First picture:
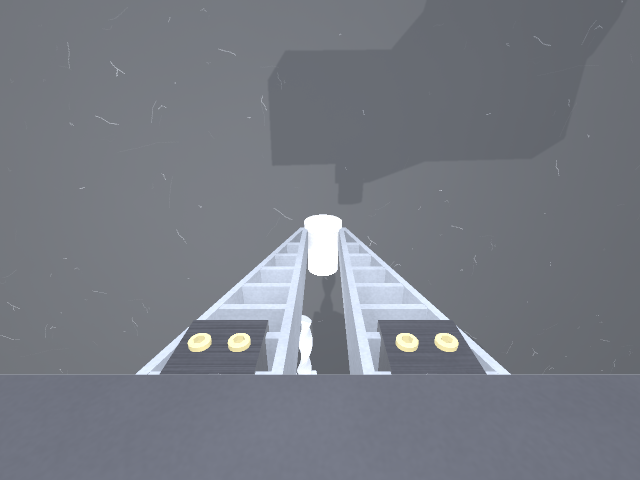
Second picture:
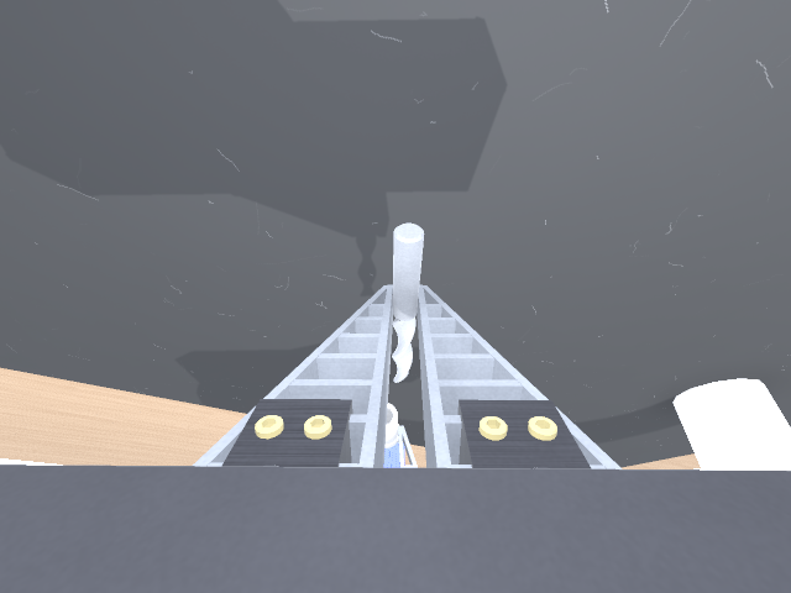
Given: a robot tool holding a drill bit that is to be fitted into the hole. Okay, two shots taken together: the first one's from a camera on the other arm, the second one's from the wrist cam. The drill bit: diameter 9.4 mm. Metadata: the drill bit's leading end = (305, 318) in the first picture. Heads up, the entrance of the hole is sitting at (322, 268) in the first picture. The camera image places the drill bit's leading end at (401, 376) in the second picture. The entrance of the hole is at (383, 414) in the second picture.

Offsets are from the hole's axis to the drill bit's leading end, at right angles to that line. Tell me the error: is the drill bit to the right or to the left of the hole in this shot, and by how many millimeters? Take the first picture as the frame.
To the left, 10.0 millimeters

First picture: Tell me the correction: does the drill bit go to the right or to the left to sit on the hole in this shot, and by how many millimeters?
To the right, 10.0 millimeters

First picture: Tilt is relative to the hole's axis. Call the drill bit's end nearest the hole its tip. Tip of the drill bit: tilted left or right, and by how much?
Right by 2°

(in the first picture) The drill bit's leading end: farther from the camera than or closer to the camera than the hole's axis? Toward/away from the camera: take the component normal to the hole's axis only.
farther

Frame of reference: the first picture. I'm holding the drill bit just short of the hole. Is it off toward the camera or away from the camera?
It's off away from the camera.
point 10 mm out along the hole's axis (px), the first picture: (322, 284)
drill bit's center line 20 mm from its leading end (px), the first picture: (304, 344)
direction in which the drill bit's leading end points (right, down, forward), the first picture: [0.04, -0.90, -0.44]
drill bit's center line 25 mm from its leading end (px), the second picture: (402, 347)
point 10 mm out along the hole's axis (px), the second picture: (383, 406)
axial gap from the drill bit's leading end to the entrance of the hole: 0.0356 m
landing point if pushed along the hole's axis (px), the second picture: (401, 408)
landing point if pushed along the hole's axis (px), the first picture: (303, 265)

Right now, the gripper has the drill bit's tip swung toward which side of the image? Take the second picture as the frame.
Left

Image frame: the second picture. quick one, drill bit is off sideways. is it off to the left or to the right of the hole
to the right

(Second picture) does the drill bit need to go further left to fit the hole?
yes
